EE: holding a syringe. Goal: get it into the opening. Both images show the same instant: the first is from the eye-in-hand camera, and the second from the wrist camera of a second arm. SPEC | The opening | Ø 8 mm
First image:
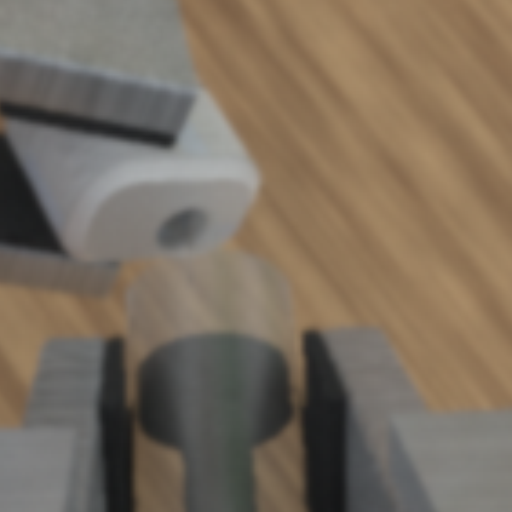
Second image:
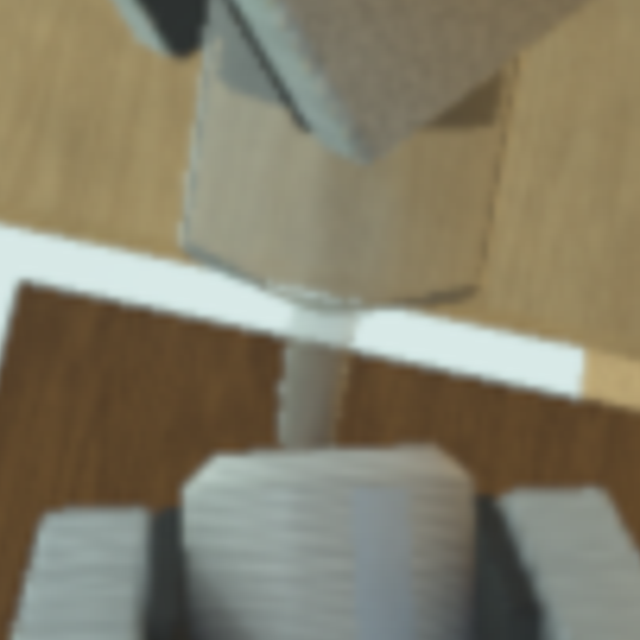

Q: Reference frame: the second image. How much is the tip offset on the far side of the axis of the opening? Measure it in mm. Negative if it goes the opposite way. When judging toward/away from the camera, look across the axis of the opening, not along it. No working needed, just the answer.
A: +1.5
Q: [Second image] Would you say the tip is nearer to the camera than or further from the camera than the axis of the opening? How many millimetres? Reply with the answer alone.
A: Further, 1.5 mm
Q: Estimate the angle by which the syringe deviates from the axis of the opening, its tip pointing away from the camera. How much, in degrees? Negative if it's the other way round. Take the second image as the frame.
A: +19
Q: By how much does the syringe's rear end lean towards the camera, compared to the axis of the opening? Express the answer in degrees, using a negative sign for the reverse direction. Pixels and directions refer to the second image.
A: +19
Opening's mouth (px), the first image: (182, 230)
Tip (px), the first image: (203, 217)
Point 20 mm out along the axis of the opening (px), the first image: (247, 340)
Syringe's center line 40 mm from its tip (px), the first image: (219, 487)
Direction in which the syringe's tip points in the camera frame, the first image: [-0.04, -0.82, 0.57]
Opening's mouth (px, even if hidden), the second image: (350, 454)
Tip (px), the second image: (304, 444)
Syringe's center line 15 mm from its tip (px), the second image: (335, 237)
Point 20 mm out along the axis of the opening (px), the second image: (338, 167)
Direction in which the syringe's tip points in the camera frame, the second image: [-0.15, 0.94, 0.31]
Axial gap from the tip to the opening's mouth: 0.9 mm
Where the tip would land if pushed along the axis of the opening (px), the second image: (305, 457)
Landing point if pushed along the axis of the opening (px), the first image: (201, 212)
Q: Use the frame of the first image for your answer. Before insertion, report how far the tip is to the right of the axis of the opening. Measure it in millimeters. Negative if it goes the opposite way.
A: +3.3
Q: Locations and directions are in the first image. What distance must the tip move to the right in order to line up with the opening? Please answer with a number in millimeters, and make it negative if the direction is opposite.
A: -3.3
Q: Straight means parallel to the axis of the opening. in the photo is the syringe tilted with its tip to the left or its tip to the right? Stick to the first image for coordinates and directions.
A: right
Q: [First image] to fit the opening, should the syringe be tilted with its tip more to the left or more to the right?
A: left
